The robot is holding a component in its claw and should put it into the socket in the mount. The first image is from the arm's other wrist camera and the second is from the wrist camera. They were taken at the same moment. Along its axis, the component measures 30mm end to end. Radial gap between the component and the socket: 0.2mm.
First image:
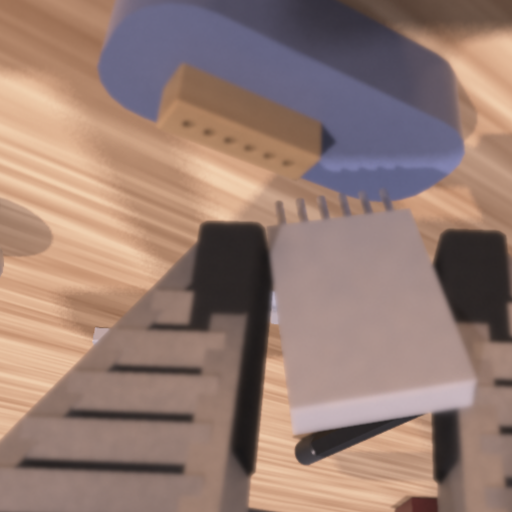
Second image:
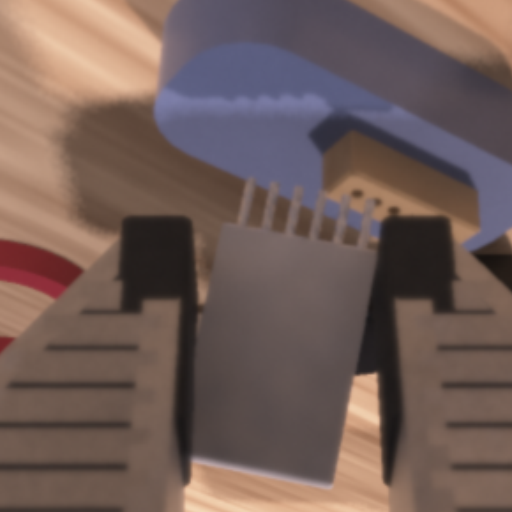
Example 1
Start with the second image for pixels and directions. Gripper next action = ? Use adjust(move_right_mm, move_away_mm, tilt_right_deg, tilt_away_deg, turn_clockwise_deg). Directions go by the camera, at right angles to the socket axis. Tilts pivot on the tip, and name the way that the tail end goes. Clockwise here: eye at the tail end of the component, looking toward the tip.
adjust(9.8, 7.7, 11, -18, 34)
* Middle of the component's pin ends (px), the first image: (331, 197)
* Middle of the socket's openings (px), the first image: (240, 145)
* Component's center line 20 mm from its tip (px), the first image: (363, 321)
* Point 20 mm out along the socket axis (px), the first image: (223, 308)
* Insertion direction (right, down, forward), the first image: [0.00, -0.82, 0.57]
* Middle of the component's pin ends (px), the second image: (311, 189)
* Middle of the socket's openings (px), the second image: (402, 215)
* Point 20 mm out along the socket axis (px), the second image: (406, 373)
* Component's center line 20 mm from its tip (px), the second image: (272, 373)
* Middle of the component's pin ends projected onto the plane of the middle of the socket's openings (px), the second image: (311, 172)
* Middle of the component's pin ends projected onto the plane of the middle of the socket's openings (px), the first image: (331, 181)
